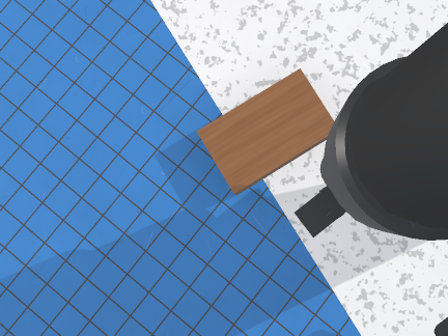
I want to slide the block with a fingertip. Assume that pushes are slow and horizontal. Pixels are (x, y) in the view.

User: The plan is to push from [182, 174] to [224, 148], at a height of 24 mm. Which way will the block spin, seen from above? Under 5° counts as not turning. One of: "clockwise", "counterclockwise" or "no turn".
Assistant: no turn
